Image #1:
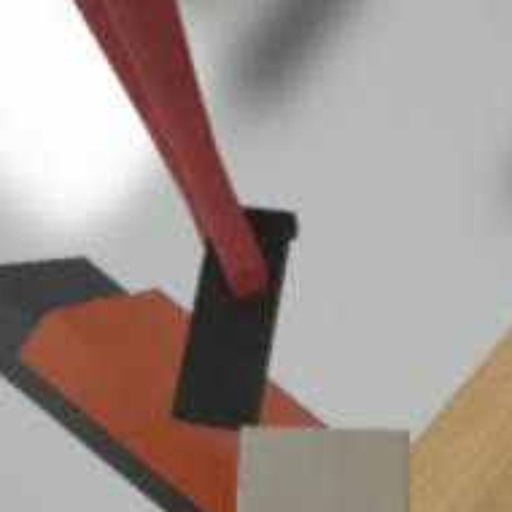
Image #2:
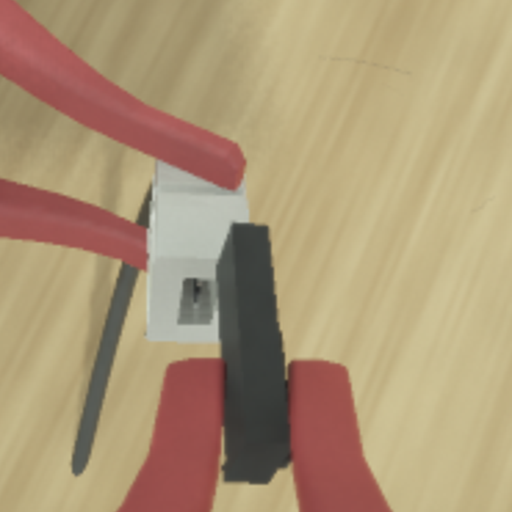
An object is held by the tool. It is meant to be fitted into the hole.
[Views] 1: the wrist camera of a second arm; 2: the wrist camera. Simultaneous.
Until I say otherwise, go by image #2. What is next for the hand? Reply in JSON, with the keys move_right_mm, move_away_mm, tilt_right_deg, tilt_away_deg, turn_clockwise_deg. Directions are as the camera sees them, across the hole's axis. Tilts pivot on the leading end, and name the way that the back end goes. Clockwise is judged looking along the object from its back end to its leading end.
{"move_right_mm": -6.6, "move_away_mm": 13.4, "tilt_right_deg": 0, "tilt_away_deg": -8, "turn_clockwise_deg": -4}
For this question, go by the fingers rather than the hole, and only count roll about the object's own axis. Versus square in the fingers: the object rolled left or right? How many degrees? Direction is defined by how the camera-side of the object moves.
13° right
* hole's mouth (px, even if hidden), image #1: (324, 434)
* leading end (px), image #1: (213, 426)
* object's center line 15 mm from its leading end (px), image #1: (235, 315)
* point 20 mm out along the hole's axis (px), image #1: (327, 279)
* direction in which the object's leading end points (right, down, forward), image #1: [-0.15, 0.95, -0.27]
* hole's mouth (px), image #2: (197, 302)
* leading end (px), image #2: (241, 244)
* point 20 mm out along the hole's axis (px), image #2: (202, 426)
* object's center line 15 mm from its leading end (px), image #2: (248, 345)
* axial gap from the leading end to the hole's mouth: 1.3 mm
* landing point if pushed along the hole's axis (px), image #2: (240, 237)
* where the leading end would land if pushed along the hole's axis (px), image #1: (213, 436)
